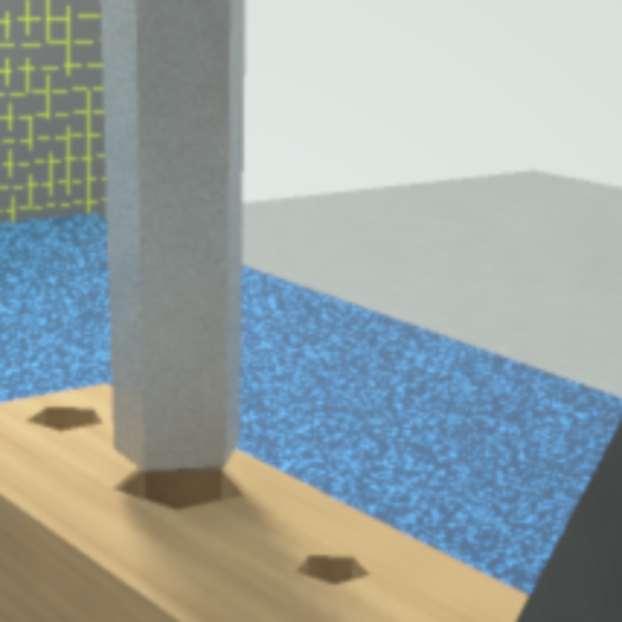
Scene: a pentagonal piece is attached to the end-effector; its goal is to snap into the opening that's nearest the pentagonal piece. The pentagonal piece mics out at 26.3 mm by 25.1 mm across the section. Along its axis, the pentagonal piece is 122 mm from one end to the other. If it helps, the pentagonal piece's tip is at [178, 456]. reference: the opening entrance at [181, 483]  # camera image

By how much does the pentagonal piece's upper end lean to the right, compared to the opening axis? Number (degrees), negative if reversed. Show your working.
Lower end at [178, 456]
50 mm back along its center line: [177, 202]
If it were straight, that would be at [185, 203]
The difference has a component of 8.4 px to the left
At about 5.31 px/mm, that's 8.4 / 5.31 = 1.6 mm
Its upper end leans asin(1.6 / 50) = 2° that way, so its lower end points to the right
Answer: -2

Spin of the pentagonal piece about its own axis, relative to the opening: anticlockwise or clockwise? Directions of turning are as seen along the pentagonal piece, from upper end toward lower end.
clockwise
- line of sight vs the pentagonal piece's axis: 72°
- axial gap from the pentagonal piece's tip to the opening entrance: 7.3 mm
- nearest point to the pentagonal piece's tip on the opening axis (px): [182, 450]
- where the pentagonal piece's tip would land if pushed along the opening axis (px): [177, 490]
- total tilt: 3°
